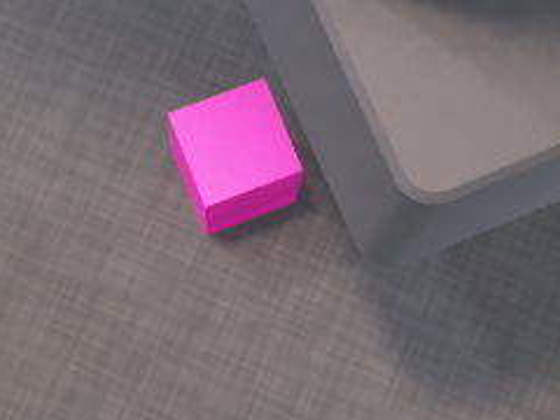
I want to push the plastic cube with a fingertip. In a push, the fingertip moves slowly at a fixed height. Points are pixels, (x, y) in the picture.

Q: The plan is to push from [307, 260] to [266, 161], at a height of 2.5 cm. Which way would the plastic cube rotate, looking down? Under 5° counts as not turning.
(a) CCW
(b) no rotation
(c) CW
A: a
